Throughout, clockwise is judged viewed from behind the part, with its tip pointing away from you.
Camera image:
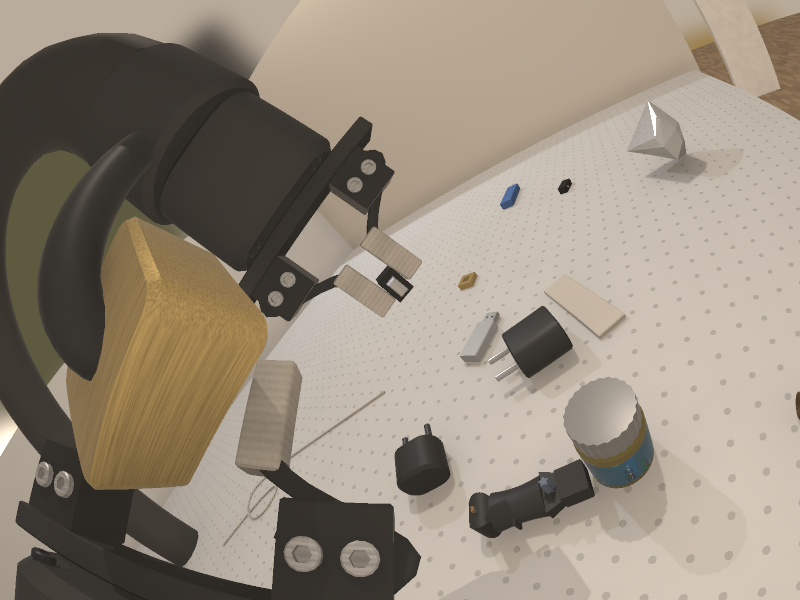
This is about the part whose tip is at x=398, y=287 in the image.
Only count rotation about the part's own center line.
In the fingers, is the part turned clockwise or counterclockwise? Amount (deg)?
Counterclockwise, 4°
